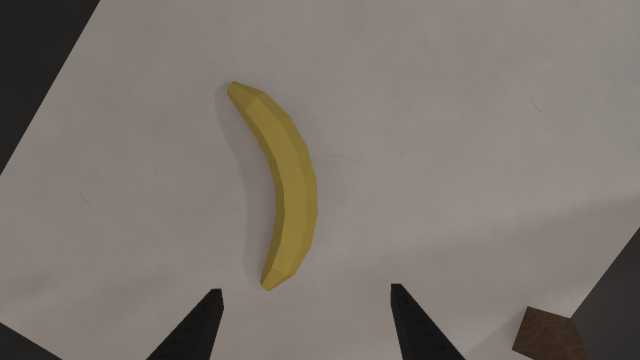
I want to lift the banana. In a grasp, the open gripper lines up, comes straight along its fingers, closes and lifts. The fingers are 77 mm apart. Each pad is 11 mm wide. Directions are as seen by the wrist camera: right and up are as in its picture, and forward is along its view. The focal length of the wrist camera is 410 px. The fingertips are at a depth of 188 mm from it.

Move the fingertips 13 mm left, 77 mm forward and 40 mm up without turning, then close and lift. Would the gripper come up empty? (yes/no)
yes

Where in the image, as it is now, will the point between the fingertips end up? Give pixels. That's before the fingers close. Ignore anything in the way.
(291, 199)

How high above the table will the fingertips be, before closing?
34 mm

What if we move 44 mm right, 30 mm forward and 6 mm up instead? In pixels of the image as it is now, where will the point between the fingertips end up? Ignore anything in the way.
(390, 269)

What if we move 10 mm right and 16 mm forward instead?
(327, 286)
